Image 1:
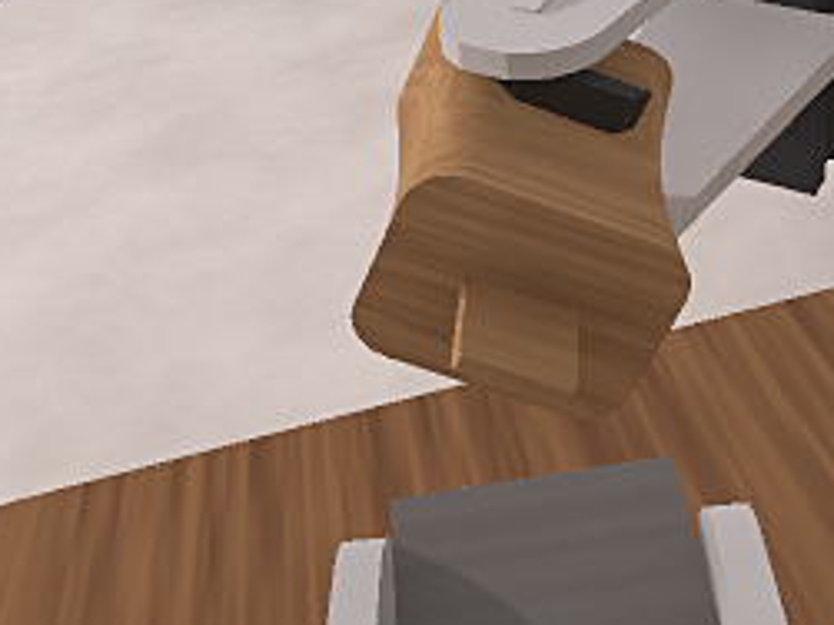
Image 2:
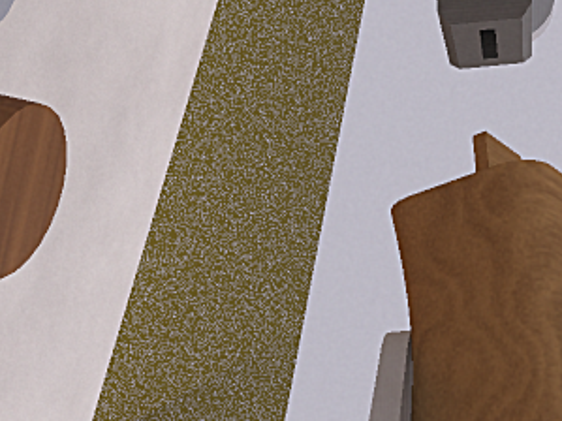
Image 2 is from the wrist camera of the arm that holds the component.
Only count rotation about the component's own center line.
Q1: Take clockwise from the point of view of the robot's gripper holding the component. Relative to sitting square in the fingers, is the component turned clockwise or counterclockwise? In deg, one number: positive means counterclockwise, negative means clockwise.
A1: 26
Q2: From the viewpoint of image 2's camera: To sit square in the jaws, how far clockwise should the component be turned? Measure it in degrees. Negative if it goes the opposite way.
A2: 26
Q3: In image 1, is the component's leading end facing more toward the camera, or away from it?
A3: toward
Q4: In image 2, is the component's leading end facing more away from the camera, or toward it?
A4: away
